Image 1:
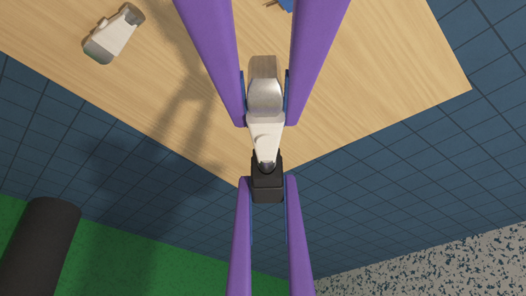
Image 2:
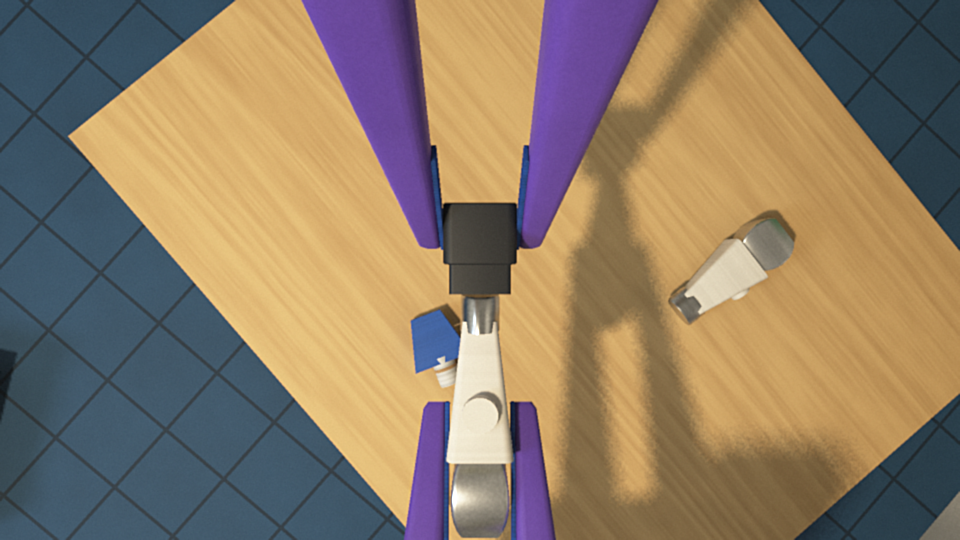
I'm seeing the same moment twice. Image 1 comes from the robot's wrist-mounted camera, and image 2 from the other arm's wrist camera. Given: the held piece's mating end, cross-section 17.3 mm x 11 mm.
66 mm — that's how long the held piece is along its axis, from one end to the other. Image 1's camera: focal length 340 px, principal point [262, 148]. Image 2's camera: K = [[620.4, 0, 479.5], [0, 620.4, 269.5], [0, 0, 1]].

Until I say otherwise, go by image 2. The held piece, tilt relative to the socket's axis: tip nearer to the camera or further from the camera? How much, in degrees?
0°

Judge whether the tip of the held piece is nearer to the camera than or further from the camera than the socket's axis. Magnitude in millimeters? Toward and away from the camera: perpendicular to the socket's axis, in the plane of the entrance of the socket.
0.0 mm

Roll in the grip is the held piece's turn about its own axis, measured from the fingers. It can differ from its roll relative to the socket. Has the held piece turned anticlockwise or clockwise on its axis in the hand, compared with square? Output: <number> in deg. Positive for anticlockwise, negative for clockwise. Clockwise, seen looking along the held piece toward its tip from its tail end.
0
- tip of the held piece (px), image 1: [266, 161]
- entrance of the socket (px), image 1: [266, 162]
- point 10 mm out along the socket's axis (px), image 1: [266, 151]
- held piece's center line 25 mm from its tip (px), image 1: [265, 131]
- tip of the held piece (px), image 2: [479, 294]
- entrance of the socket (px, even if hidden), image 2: [480, 290]
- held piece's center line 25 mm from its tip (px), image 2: [479, 382]
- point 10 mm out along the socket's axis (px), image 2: [480, 326]
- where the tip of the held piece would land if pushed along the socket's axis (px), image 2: [479, 290]
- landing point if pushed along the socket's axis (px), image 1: [266, 162]
